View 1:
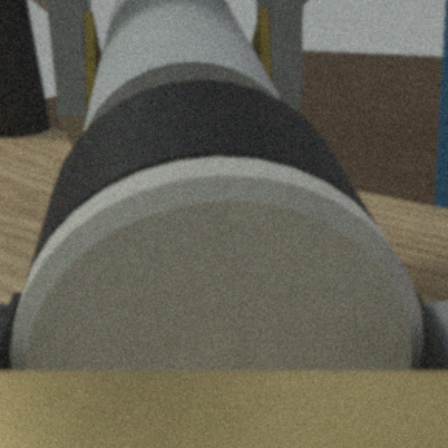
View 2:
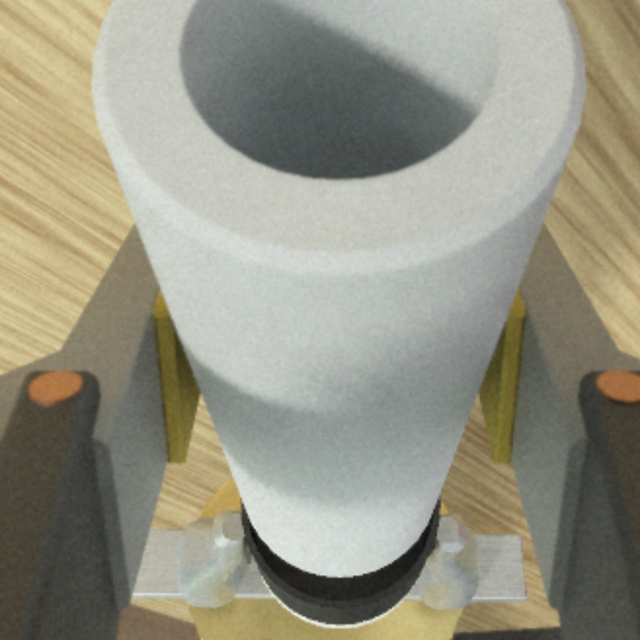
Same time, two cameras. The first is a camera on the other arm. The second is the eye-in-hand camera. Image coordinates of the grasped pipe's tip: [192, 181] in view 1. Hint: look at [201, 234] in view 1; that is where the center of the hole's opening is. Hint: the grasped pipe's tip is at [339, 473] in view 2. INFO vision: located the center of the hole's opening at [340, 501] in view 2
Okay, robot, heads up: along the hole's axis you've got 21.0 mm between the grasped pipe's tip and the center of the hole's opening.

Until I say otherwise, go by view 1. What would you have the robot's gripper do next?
It's lined up and straight, so push it straight in.
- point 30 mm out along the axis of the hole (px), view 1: [190, 160]
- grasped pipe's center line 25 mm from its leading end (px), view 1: [185, 133]
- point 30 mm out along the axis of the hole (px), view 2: [340, 461]
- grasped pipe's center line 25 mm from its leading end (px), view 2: [339, 432]
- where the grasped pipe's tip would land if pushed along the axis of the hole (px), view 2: [339, 500]
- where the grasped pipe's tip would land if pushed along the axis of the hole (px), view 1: [199, 236]
